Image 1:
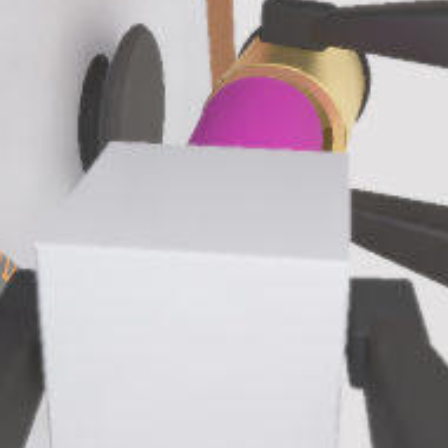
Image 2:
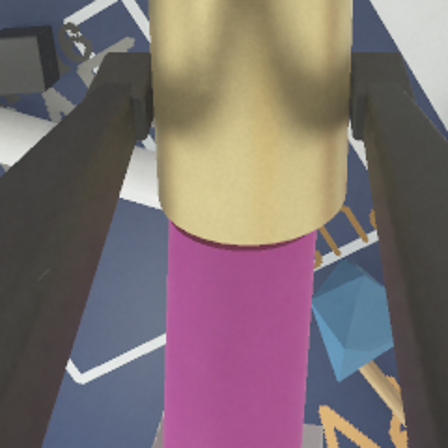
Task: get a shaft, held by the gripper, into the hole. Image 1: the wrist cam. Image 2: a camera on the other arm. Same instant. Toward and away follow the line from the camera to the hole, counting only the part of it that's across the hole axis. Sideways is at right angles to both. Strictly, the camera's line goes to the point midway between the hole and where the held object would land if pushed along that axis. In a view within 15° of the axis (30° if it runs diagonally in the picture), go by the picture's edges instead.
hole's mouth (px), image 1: (271, 137)
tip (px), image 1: (259, 137)
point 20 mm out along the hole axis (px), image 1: (253, 169)
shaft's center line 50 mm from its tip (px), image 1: (234, 229)
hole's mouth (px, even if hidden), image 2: (252, 188)
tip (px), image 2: (243, 211)
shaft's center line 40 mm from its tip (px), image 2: (234, 398)
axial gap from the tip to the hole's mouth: 0.006 m
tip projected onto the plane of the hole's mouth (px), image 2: (243, 182)
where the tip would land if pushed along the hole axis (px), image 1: (265, 128)
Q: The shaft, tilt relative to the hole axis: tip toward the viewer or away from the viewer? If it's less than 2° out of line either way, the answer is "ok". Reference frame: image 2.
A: away
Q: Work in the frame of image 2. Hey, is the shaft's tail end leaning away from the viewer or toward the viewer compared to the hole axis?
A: toward
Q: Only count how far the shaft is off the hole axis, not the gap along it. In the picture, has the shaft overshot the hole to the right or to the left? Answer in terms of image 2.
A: It has overshot to the left.
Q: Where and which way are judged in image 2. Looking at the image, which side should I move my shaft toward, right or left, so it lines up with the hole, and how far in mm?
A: Right, 2 mm
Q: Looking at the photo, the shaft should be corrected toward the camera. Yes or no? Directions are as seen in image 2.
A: Yes
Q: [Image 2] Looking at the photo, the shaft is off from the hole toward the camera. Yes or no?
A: No
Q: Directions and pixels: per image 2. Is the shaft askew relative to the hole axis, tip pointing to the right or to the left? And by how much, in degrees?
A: right, 3°
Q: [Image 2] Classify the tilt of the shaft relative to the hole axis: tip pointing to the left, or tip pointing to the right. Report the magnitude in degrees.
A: right, 3°
